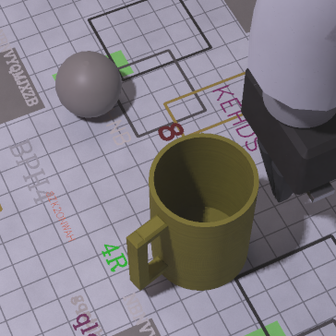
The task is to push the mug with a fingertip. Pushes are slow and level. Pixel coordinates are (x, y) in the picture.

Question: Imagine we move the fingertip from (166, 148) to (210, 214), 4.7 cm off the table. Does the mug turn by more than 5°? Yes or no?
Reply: Yes

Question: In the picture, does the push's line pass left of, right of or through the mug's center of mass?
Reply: Right of it

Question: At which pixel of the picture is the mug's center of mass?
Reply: (195, 224)

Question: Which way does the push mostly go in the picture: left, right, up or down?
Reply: down
